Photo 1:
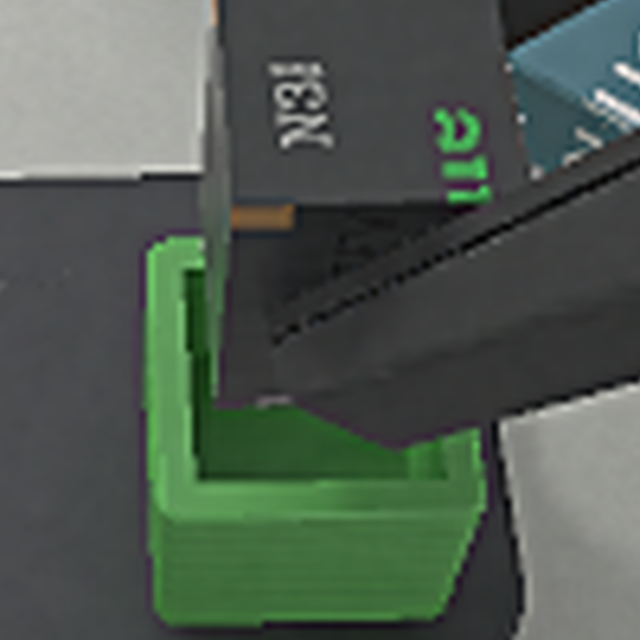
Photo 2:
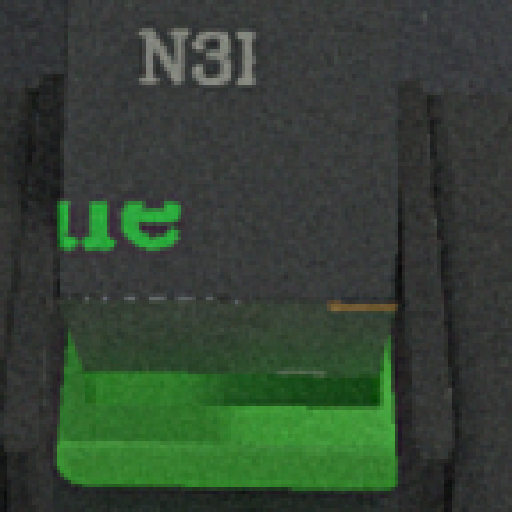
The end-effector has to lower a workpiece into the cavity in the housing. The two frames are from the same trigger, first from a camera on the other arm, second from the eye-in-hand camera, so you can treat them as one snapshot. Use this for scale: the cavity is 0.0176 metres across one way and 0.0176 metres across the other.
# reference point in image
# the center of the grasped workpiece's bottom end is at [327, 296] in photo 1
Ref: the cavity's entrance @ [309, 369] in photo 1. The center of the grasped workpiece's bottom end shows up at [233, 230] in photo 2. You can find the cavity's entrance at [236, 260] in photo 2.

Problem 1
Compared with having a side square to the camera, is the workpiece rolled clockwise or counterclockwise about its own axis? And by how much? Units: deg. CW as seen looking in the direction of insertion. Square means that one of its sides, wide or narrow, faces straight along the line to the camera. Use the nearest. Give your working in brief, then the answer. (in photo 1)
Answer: Across its lower end, its midline runs from [206, 299] to [448, 293]
Square to the camera, that would run from [208, 273] to [448, 320]
So it's rolled about 15° counterclockwise
So: Counterclockwise, 15°
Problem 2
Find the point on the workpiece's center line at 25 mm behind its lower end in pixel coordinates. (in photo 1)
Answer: [367, 79]
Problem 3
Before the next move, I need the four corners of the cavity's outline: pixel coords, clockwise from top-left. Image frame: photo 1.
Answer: [182, 268], [415, 261], [447, 478], [195, 484]
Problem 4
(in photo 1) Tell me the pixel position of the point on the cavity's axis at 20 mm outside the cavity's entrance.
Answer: [335, 222]
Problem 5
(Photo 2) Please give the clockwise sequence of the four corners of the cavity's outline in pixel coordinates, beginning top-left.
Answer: [93, 115], [384, 119], [382, 408], [85, 403]
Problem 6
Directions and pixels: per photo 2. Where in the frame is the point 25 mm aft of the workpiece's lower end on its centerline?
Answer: [229, 135]
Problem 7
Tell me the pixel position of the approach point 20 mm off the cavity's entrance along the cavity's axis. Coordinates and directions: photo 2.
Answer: [238, 194]
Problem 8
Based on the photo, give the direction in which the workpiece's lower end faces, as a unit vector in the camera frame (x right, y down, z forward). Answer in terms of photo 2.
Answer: [0.00, 0.23, 0.97]
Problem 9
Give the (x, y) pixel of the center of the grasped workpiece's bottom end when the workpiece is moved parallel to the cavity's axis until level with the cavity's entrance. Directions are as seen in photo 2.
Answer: [232, 264]
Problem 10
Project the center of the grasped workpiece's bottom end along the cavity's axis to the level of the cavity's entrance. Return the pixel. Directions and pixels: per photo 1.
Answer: [313, 371]
